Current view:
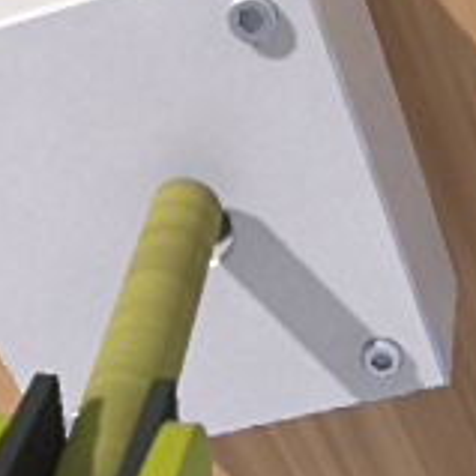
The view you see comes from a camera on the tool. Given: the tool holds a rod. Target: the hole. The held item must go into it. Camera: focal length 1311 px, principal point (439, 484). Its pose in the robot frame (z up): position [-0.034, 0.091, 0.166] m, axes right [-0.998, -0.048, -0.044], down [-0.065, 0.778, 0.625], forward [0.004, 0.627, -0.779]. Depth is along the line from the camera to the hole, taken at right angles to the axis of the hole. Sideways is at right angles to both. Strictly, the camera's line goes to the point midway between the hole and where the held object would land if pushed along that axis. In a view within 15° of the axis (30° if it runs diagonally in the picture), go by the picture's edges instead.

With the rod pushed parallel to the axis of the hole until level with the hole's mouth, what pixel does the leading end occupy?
(193, 194)
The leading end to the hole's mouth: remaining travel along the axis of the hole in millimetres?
2.2 mm
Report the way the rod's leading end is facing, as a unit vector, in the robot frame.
[0.04, -0.03, -1.00]
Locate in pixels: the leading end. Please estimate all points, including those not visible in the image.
(188, 204)
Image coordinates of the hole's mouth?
(193, 230)
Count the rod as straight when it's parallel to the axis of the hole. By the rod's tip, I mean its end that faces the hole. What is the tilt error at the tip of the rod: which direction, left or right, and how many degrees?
Left, 3°
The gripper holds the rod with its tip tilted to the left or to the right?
The tip is tilted to the left.
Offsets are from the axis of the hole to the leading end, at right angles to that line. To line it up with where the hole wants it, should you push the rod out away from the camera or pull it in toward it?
Push out
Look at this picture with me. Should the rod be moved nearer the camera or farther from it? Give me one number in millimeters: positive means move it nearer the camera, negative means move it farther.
-3.6 mm
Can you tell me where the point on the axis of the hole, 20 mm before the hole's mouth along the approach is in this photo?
(147, 344)
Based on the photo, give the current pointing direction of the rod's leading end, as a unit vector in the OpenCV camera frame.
[0.01, -0.65, 0.76]
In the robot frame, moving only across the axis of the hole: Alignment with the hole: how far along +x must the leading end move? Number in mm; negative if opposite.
0.2
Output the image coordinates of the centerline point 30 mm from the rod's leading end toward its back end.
(127, 402)
